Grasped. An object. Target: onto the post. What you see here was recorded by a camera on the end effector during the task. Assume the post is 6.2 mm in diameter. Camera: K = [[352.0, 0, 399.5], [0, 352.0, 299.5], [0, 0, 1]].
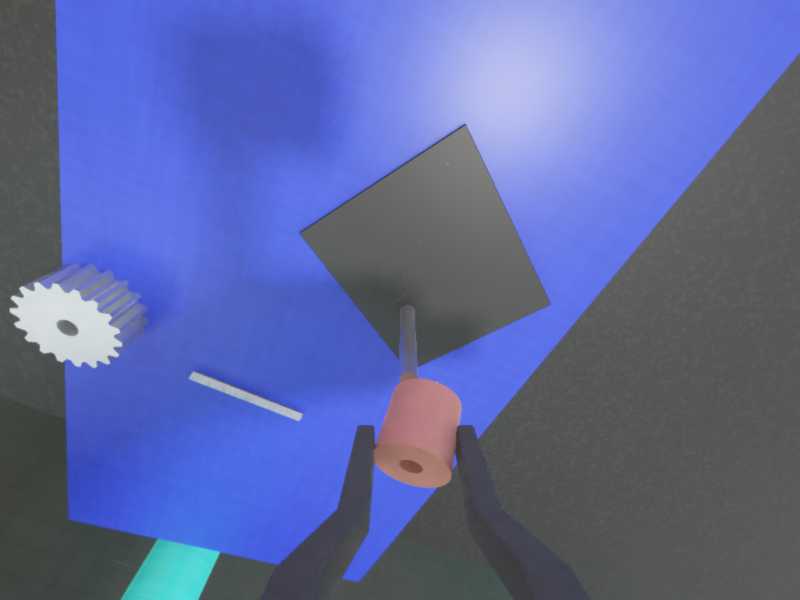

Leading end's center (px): (427, 401)
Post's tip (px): (408, 379)
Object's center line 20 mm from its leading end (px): (412, 460)
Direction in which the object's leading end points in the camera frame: [0.26, -0.60, 0.75]
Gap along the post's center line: 5.8 mm
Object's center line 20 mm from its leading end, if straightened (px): (431, 456)
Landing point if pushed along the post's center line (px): (425, 388)
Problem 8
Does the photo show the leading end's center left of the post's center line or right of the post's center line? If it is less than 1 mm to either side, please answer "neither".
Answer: Right
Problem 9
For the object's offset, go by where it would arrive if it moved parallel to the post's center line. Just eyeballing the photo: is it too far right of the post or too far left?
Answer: It's too far right.
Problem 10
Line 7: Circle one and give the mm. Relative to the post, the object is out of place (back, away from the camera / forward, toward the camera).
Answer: Back, away from the camera, 4.3 mm
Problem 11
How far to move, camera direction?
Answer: 4.3 mm toward the camera.
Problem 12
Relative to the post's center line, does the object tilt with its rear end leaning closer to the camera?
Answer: No
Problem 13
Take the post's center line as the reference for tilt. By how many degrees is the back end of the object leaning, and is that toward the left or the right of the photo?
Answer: 15°, toward the left.
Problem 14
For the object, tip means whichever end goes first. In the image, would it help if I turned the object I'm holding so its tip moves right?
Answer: No
